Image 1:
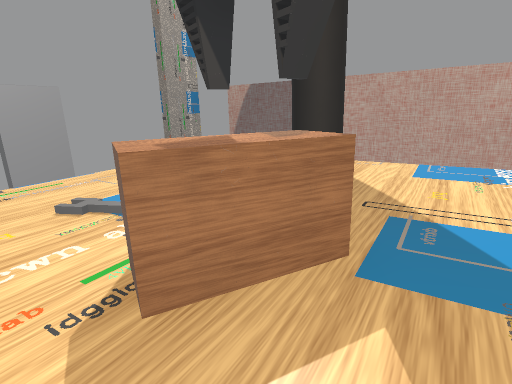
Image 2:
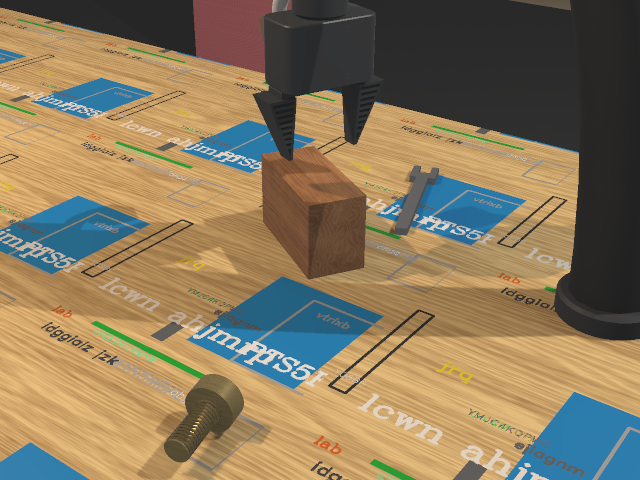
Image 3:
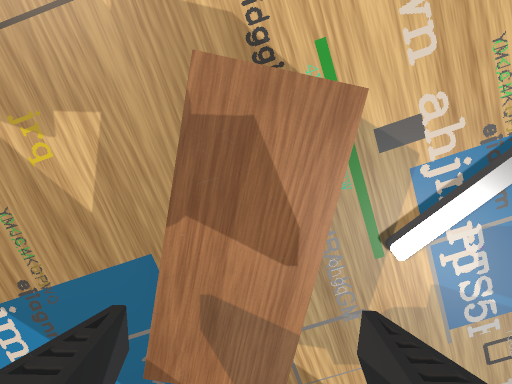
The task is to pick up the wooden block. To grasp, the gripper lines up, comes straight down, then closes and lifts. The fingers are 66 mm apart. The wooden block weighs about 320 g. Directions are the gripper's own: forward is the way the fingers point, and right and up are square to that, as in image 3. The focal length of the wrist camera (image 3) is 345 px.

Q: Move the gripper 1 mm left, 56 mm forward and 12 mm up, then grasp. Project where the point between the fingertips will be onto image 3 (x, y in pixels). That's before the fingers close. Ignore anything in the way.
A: (244, 223)

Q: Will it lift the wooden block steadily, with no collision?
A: Yes.
